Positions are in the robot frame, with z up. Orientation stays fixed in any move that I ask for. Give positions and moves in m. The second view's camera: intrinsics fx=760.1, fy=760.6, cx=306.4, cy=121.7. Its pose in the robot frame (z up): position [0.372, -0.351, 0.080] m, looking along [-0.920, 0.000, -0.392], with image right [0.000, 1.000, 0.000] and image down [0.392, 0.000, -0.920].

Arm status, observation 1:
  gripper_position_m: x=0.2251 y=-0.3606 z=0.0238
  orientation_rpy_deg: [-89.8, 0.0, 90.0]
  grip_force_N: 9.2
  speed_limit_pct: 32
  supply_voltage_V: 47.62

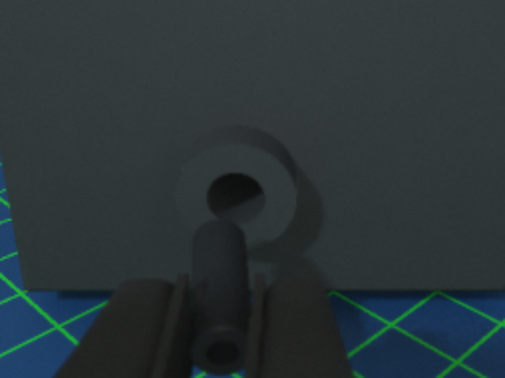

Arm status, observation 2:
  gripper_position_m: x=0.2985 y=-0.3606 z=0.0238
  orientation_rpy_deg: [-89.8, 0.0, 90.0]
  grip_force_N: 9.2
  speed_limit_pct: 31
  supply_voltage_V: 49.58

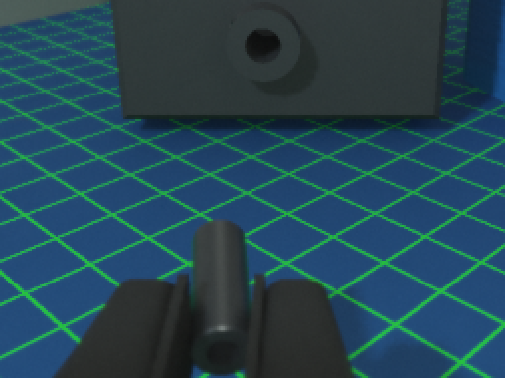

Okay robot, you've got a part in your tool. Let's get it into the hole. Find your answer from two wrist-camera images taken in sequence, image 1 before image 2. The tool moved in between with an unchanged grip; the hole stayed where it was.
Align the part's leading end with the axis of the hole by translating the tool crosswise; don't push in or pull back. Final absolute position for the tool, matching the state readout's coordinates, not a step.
x=0.2985 y=-0.3589 z=0.0259
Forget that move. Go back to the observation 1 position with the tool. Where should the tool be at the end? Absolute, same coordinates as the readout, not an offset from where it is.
x=0.2251 y=-0.3606 z=0.0238
